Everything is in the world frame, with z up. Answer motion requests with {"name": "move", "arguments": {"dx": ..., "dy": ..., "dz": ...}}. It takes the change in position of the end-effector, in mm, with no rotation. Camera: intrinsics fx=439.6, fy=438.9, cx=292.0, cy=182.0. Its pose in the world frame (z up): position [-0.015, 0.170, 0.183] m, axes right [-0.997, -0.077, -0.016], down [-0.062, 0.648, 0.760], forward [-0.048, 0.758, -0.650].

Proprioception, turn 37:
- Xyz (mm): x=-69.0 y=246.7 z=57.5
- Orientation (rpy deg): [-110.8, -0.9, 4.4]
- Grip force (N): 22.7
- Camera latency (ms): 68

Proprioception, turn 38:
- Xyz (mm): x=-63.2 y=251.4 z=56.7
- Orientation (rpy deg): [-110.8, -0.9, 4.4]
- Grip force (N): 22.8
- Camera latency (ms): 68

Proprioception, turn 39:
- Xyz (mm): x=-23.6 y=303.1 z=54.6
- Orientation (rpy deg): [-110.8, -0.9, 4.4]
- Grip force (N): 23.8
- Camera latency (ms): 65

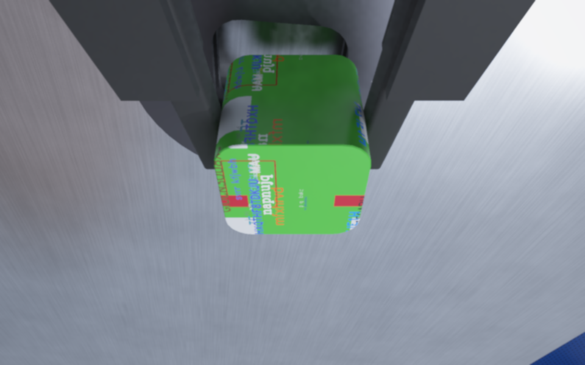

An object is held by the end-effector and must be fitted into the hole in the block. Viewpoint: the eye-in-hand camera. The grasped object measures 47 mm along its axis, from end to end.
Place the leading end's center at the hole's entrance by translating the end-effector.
{"name": "move", "arguments": {"dx": 6.5, "dy": -1.0, "dz": -14.0}}
